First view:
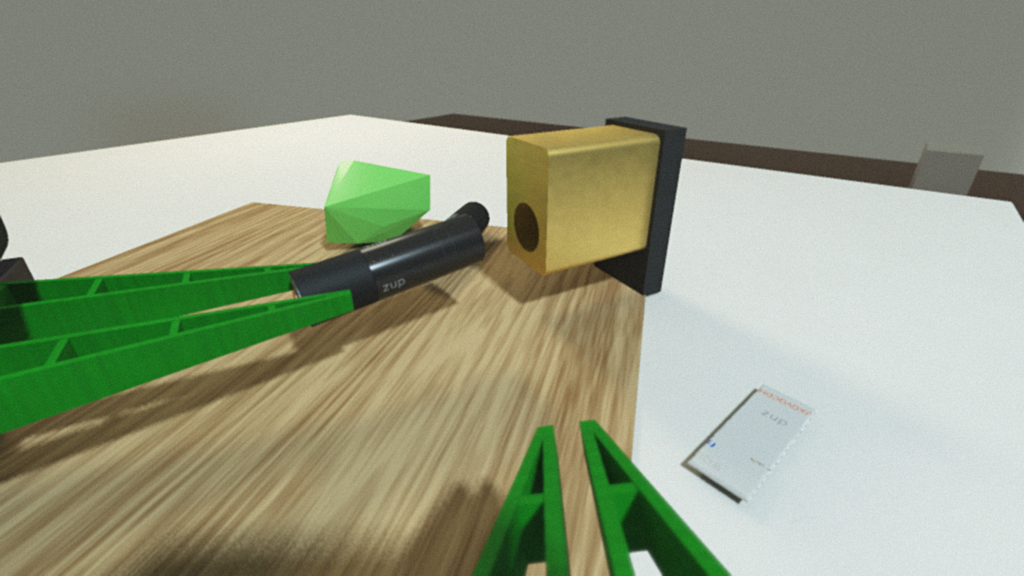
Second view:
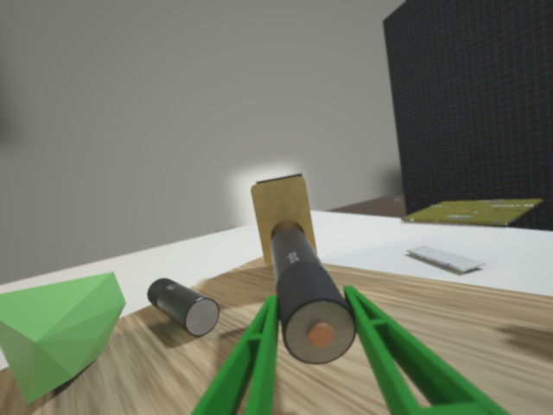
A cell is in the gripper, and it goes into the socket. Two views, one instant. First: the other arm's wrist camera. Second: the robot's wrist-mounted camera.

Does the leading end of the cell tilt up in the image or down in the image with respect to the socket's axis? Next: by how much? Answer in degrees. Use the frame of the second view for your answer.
Up, 4.5°
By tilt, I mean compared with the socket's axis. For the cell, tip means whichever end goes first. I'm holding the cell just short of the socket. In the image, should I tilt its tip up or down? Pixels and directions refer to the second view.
Down
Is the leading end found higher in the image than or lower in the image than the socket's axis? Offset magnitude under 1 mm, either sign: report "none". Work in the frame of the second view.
none
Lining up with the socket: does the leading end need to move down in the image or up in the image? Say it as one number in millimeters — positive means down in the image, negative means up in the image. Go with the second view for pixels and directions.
0.6
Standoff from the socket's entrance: 26.0 mm
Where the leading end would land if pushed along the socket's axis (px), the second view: (289, 235)
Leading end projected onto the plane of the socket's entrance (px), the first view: (526, 227)
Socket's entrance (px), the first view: (526, 227)
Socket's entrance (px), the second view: (287, 236)
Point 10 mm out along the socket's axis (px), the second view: (288, 240)
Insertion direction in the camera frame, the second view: [0.03, -0.13, 0.99]
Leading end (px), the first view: (472, 238)
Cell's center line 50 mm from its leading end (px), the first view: (355, 279)
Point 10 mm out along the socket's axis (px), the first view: (505, 231)
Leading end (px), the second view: (289, 246)
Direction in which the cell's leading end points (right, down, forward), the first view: [0.83, -0.35, 0.44]
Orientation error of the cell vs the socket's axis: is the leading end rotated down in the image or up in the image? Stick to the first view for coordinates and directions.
Up
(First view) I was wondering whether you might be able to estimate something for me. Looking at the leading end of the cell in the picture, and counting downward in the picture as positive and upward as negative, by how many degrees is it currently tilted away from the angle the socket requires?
-7.2°
